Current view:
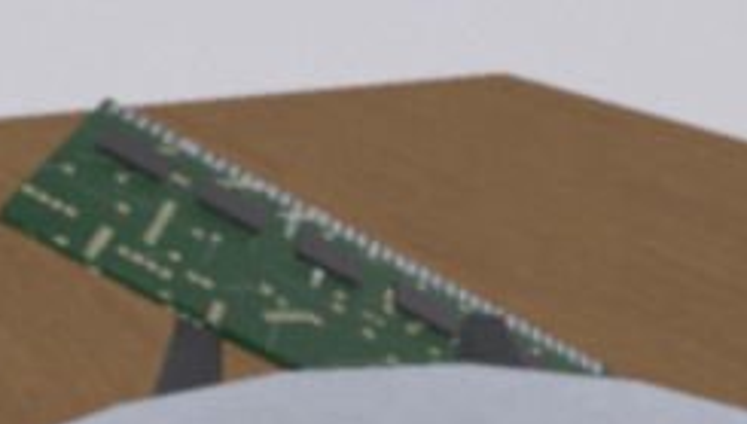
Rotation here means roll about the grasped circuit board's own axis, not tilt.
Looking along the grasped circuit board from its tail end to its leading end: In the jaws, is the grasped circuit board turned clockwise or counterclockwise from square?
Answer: Clockwise
